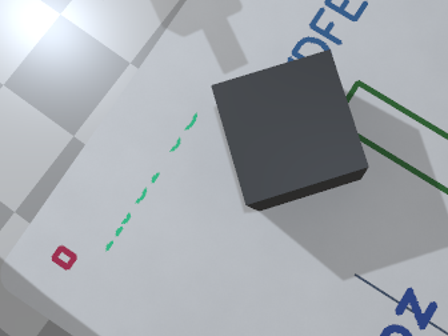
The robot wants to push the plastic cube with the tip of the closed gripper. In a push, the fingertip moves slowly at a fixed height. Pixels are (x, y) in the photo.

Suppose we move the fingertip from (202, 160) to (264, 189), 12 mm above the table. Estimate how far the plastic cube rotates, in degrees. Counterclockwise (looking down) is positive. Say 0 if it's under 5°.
19
